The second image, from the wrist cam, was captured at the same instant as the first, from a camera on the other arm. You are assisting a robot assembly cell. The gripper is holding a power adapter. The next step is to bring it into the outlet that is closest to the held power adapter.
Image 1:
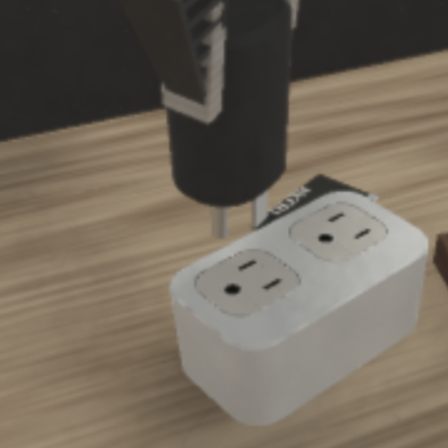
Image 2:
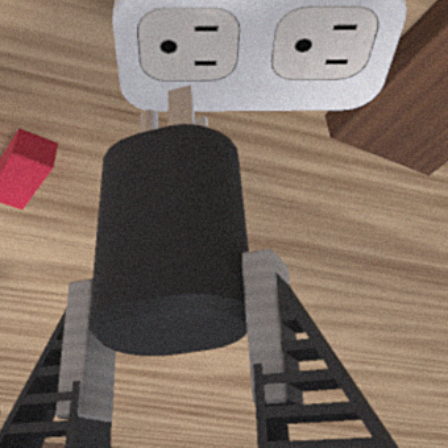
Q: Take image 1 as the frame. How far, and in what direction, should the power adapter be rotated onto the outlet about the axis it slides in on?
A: 19 degrees clockwise
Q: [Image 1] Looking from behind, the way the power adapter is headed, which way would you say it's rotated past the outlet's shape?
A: Counterclockwise.
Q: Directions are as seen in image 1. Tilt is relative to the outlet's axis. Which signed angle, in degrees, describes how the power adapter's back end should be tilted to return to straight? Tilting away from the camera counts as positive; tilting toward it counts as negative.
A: +2°
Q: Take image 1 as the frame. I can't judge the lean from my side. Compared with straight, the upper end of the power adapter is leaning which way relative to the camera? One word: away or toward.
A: toward
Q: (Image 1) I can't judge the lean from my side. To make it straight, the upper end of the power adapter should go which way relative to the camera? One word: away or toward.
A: away
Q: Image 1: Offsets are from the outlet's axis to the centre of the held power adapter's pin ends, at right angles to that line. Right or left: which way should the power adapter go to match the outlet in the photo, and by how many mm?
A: Right, 3.5 mm
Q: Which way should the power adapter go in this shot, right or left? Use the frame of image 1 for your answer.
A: It should go right.
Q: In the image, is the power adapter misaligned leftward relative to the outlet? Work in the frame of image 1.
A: Yes
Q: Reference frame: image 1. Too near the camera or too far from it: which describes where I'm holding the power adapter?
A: Too near the camera.
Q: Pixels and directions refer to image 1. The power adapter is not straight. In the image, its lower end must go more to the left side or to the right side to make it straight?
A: right
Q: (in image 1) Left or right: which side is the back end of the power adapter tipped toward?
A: Right
